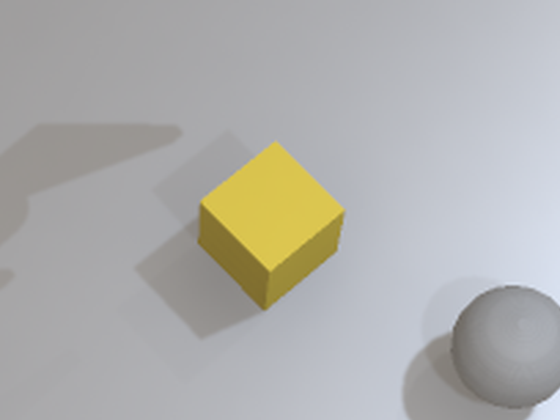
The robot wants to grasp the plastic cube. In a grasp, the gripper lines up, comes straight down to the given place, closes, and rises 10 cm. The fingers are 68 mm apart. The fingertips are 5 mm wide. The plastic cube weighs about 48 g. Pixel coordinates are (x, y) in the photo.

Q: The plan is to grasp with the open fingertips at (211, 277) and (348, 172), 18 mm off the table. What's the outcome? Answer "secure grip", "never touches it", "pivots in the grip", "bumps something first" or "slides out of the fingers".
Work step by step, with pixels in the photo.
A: Way in: clear.
The fingers overlap it by 19 mm from their tips.
Width at the pads: 37 mm
Once gripped, the pads press on it head-on.
Weight: about 48 g
Center of mass: (269, 227), 2 mm horizontally from the middle of where it's gripped
The pads can hold that.
Answer: secure grip
